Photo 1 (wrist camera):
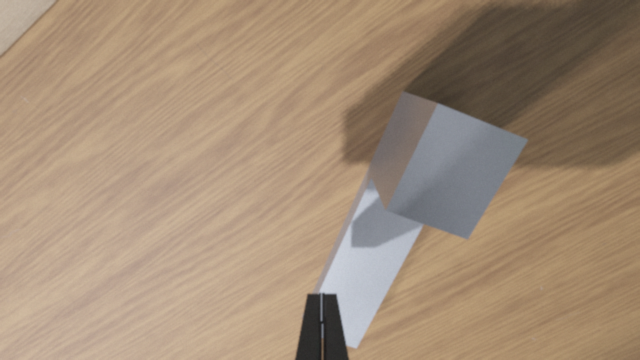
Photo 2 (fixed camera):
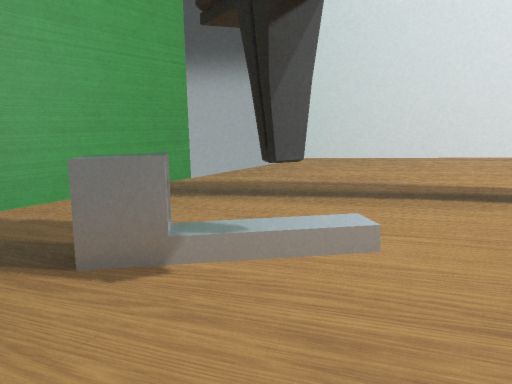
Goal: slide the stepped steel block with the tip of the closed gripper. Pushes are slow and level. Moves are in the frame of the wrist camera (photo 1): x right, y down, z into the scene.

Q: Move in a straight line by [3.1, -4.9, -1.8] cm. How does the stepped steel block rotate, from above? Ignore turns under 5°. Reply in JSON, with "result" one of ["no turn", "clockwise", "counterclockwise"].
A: {"result": "clockwise"}

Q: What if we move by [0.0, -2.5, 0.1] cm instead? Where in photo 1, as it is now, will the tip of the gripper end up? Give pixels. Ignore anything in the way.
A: [321, 242]

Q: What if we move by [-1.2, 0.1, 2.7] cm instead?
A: [296, 287]

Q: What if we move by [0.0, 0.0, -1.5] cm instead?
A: [322, 321]

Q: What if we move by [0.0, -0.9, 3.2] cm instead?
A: [321, 263]

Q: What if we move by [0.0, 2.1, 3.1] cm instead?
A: [321, 324]

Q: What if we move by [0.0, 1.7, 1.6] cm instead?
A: [321, 329]
